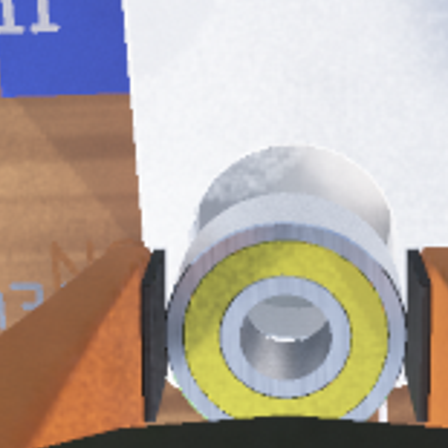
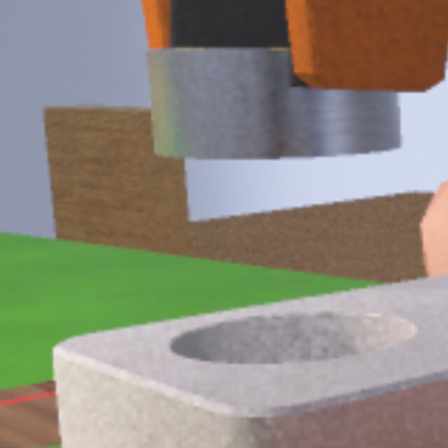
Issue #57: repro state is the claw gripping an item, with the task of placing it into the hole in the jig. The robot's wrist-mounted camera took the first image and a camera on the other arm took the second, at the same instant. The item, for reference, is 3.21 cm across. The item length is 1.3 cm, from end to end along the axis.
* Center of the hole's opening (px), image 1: (293, 243)
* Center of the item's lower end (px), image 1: (288, 301)
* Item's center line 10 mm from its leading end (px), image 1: (286, 328)
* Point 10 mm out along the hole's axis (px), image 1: (292, 263)
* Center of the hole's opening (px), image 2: (295, 335)
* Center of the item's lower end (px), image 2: (281, 148)
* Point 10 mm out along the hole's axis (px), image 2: (290, 264)
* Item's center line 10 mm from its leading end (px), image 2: (276, 74)
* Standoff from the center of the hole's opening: 26 mm
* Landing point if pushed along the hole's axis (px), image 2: (293, 335)
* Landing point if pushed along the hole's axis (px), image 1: (291, 244)
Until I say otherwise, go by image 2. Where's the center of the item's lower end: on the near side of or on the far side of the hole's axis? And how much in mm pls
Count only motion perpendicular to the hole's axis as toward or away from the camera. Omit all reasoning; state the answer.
0 mm
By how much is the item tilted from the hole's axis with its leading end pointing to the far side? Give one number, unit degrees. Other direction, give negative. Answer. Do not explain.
0
